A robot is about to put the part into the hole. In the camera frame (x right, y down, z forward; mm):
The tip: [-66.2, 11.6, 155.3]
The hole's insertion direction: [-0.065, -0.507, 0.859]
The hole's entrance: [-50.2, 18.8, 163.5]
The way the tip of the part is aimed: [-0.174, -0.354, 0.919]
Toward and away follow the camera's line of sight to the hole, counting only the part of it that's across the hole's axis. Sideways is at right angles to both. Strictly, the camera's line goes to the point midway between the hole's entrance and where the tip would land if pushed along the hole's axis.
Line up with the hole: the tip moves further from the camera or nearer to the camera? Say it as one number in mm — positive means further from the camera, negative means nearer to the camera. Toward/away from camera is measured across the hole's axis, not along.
1.6

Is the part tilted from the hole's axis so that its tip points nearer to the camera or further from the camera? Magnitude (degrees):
11° further

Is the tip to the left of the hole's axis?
yes

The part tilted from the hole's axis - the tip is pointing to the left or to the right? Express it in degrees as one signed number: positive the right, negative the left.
-1
